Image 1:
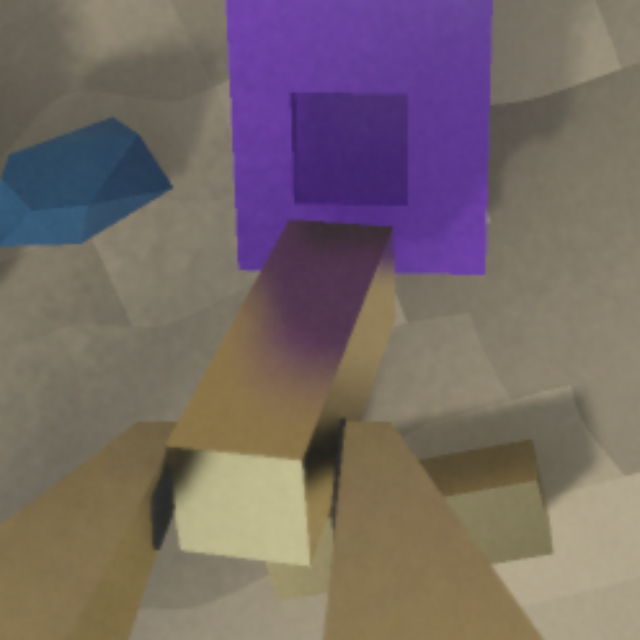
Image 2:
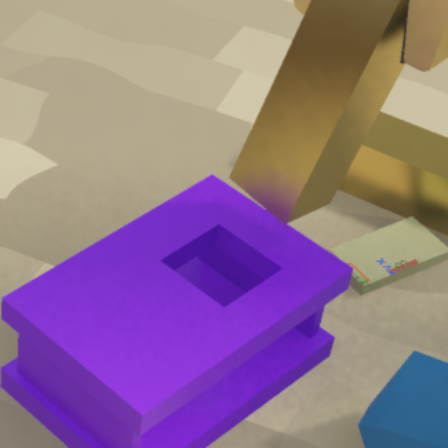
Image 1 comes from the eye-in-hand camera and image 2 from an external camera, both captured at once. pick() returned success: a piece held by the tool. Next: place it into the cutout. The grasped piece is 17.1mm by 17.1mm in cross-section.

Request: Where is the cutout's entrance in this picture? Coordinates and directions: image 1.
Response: [349, 150]
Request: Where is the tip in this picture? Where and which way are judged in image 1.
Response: [343, 268]
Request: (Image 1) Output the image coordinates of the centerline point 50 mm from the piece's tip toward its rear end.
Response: [256, 466]
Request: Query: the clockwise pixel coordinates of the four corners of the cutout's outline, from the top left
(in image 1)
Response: [290, 92], [407, 93], [407, 205], [293, 204]
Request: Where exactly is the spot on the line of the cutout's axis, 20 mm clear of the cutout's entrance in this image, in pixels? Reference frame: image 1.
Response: [338, 182]
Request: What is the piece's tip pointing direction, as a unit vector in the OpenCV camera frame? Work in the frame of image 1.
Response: [0.19, -0.50, 0.84]
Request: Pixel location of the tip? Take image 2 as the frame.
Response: [279, 190]
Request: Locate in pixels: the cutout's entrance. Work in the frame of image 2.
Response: [221, 264]
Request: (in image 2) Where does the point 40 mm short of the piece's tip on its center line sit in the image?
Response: [353, 42]
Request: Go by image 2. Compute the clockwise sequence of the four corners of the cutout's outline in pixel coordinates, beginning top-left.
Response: [160, 260], [219, 224], [283, 268], [224, 307]
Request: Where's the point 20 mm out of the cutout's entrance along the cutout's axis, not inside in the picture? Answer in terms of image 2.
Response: [233, 196]
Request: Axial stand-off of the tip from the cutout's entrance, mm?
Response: 13 mm
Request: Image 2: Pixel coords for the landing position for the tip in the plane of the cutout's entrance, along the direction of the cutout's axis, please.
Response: [271, 233]
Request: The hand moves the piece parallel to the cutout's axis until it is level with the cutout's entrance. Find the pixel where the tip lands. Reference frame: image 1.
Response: [350, 243]
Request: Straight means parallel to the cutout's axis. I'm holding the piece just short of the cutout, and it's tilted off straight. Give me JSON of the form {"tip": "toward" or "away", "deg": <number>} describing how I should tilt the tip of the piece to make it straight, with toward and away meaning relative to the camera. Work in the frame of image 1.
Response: {"tip": "away", "deg": 13}
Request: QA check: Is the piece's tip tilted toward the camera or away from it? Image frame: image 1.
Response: The tip is tilted 13° toward the camera.
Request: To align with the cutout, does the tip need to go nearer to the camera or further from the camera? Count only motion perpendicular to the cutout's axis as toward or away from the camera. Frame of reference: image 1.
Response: Nearer
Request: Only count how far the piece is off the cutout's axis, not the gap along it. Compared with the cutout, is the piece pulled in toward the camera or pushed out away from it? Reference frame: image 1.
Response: Pushed out
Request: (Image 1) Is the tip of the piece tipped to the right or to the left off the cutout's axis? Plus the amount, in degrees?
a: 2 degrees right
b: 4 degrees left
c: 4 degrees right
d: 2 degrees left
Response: c
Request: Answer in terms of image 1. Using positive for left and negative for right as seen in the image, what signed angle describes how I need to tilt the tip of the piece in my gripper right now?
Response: 4°
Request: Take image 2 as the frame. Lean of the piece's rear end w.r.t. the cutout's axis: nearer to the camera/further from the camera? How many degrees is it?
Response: Further, 5 degrees
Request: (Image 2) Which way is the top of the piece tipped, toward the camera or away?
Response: away
